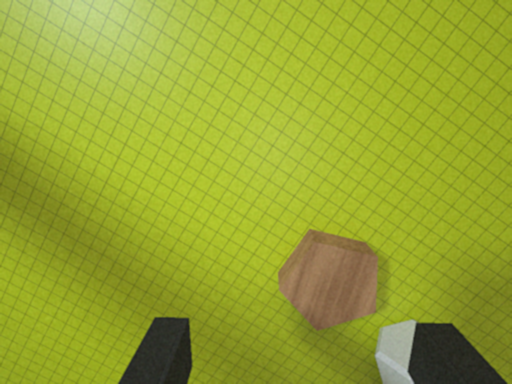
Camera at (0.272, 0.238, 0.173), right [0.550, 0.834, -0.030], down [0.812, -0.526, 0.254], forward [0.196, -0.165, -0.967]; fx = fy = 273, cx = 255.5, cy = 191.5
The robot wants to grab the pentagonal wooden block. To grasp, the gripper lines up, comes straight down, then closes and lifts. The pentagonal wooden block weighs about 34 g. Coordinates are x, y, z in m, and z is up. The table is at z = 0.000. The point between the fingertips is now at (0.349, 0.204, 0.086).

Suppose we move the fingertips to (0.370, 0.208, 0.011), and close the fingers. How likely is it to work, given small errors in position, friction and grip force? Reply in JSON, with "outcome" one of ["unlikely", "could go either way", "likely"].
{"outcome": "could go either way"}

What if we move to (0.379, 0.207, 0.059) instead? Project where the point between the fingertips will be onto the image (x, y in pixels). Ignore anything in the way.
(330, 341)

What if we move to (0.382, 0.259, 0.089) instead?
(479, 348)

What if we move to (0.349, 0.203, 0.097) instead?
(303, 369)

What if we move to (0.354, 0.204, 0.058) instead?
(298, 306)

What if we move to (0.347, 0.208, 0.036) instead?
(293, 268)

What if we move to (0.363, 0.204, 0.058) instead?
(307, 319)

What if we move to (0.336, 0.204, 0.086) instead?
(281, 320)
